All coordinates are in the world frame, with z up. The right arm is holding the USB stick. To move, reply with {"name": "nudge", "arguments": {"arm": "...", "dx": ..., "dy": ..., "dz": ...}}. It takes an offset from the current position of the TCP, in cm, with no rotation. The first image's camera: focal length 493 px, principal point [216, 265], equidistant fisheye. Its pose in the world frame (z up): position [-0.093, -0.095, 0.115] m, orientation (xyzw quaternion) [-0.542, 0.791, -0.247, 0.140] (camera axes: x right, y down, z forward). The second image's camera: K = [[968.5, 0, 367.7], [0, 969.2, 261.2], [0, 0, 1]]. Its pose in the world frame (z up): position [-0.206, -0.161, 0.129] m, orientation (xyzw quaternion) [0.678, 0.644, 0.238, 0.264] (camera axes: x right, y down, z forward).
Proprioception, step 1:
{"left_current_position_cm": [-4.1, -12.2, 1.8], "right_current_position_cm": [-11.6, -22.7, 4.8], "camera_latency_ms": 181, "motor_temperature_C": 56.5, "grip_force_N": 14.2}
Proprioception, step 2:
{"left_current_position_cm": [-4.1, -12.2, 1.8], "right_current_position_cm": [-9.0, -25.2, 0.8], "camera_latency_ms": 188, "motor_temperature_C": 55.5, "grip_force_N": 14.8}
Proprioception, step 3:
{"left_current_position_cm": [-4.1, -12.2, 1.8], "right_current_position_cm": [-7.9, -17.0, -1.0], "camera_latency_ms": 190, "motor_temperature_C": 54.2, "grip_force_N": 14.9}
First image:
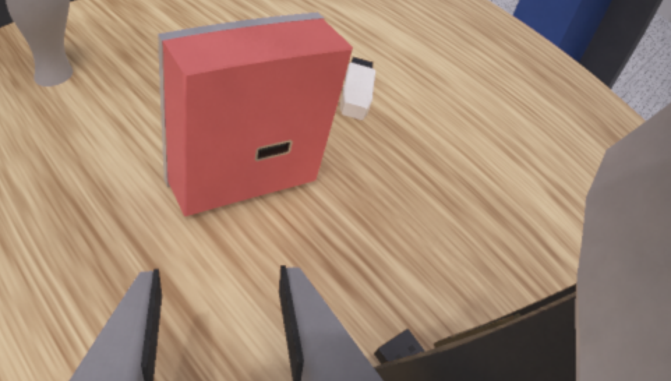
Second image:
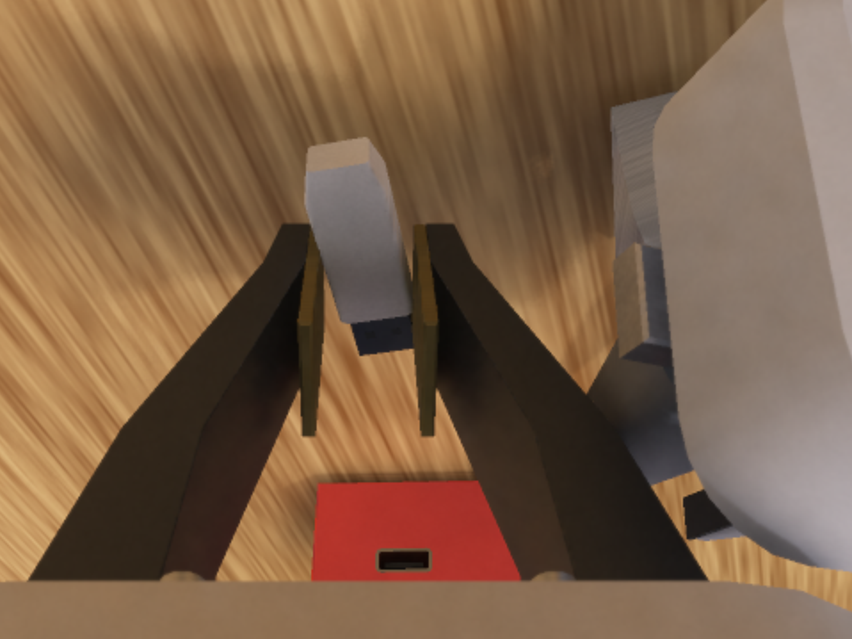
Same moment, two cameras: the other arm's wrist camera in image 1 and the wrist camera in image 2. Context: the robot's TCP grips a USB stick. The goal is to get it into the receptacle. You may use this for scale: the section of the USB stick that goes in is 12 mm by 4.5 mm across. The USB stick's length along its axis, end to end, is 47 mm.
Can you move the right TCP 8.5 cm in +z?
{"name": "nudge", "arguments": {"arm": "right", "dx": 0.0, "dy": 0.0, "dz": 8.5}}
